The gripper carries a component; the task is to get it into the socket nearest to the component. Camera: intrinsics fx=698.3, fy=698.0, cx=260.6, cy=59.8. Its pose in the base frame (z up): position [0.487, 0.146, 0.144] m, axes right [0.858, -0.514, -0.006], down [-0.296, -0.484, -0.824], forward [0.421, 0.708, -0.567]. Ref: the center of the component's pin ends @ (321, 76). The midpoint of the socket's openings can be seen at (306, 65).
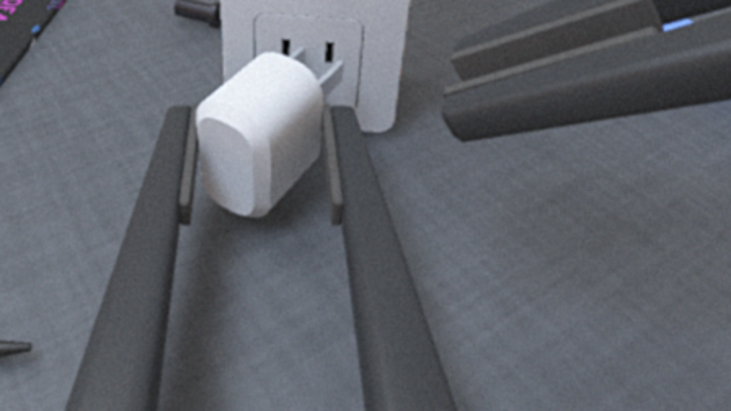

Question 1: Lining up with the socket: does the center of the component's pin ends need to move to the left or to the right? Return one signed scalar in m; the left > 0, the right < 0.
0.005
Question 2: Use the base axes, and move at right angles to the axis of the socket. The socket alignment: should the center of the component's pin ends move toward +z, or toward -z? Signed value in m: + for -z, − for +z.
-0.001
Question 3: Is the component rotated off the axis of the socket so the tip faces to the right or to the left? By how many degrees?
right, 27 deg
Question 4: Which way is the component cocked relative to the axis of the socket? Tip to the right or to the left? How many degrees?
right, 27 deg
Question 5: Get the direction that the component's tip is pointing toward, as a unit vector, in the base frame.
[0.91, 0.41, 0.01]
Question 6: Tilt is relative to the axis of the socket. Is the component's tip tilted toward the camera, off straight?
Yes.
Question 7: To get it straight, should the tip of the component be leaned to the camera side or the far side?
Lean it 3° to the far side.
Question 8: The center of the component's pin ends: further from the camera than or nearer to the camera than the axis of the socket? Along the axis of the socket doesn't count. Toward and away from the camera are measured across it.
further
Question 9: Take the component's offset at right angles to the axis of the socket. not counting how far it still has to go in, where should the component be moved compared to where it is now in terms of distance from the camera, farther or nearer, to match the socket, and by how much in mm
nearer, 1 mm
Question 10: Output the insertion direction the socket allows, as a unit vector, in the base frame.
[0.63, 0.78, 0.00]
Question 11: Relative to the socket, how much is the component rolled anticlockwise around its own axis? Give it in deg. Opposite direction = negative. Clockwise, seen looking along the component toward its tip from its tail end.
0
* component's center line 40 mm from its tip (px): (240, 153)
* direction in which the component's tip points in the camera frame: [0.57, -0.47, 0.67]
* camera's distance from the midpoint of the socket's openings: 20.7 cm
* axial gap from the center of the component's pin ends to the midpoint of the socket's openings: 0.003 m
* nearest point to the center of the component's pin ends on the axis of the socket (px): (305, 71)
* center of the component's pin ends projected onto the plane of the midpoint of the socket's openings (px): (322, 70)
